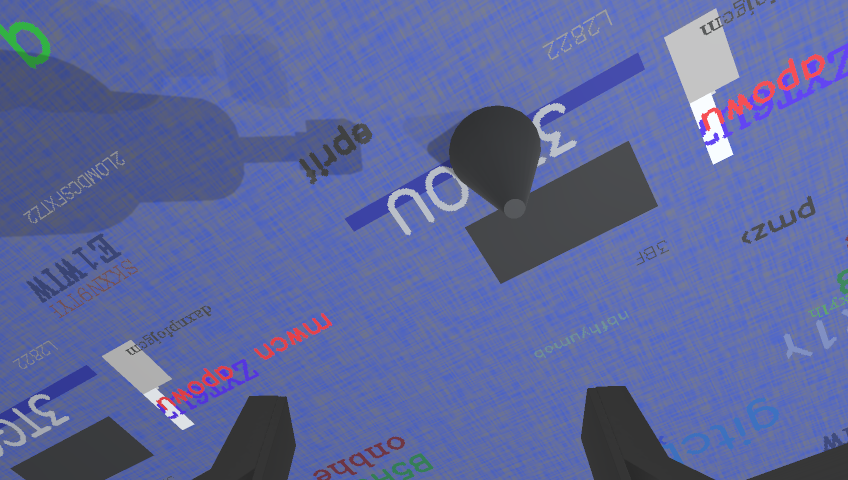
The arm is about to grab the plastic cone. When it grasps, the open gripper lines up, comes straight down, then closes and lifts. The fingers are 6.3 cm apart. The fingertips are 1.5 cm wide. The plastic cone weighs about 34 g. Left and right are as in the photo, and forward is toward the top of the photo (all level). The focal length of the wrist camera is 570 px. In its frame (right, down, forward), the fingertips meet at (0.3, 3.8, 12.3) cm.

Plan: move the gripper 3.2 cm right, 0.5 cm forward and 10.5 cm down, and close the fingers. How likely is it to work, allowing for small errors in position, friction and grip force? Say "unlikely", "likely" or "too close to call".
likely

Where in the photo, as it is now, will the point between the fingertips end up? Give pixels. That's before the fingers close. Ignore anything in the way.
(515, 200)

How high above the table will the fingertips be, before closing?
5.8 cm

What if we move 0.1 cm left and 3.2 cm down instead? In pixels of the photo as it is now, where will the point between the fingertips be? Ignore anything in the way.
(431, 328)

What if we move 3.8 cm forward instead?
(439, 266)

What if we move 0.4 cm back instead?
(436, 428)

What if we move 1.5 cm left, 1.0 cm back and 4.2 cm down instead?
(382, 335)
